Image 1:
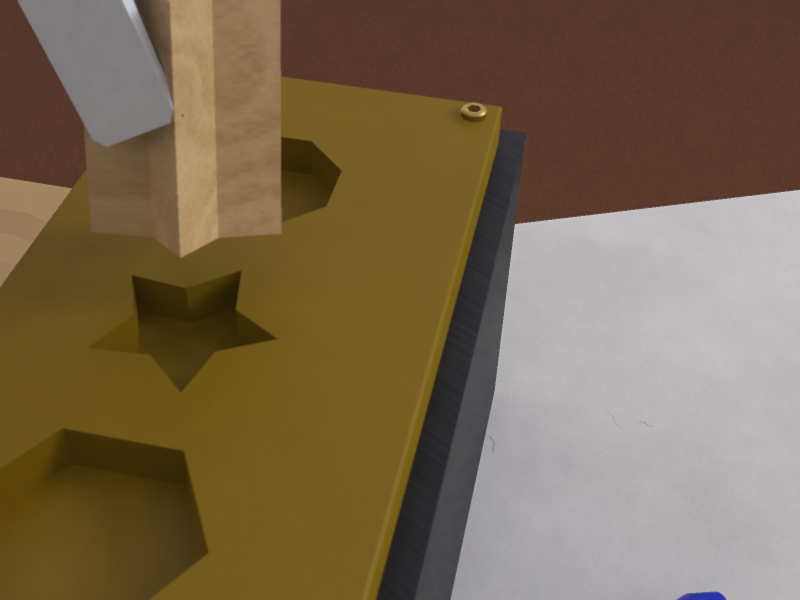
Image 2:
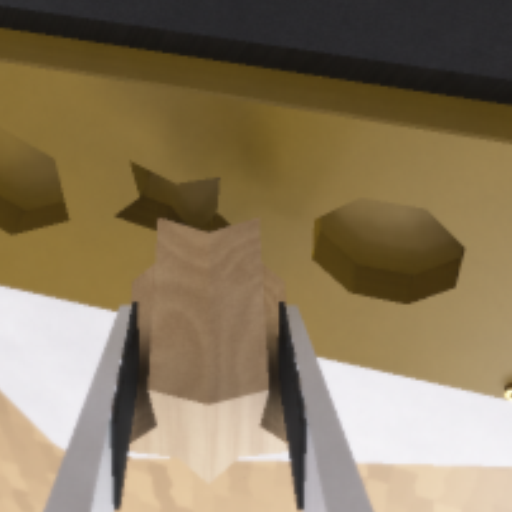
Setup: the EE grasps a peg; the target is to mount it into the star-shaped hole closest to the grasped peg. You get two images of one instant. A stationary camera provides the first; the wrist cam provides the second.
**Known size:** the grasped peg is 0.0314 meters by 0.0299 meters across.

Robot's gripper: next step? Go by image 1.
Swing the peg's back end 4° left and 17° toward the camera, pivoting on its leading end. Turn it 2° counterclockwise, as seen from its back end. Shift the peg 3 mm left and 11 mm toward the camera. Then guide it straight in.
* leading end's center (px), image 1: x=189, y=222
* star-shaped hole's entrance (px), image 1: x=184, y=323
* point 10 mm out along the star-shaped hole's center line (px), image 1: x=178, y=278
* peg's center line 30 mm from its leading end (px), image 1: x=183, y=46
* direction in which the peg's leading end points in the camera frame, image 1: [-0.04, 0.91, 0.40]
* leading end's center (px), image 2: x=208, y=264
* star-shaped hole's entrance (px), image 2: x=178, y=213
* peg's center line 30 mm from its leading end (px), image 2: x=208, y=387
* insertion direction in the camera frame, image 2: [0.29, -0.72, 0.63]
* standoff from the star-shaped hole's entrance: 13 mm
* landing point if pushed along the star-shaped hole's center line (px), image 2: x=227, y=217
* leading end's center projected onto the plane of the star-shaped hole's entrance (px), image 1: x=196, y=281
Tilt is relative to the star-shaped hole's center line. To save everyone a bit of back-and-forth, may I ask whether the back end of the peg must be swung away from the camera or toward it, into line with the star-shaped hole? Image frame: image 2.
Away
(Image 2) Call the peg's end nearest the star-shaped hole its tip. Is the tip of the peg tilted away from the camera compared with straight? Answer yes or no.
yes
